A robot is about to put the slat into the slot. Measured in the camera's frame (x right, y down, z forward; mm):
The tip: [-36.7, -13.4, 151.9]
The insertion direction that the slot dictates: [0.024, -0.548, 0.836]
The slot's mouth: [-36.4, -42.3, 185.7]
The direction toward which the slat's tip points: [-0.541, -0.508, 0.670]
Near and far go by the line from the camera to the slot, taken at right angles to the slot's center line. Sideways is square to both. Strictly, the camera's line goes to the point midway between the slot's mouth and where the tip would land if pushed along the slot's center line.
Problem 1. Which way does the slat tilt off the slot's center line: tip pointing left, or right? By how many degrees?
Left, 31 degrees

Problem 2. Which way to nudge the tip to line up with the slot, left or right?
Left

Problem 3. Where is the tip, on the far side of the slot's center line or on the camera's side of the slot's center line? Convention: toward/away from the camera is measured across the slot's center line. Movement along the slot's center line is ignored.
Far side
